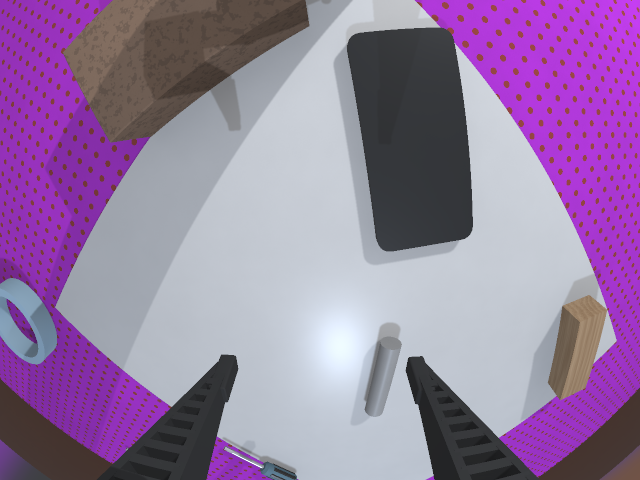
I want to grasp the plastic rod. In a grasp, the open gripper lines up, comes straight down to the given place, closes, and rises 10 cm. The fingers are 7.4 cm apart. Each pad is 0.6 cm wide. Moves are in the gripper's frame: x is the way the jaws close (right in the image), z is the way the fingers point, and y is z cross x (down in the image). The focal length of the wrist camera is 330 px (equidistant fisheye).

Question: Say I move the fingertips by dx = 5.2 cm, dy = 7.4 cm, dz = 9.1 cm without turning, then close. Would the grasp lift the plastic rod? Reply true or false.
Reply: true
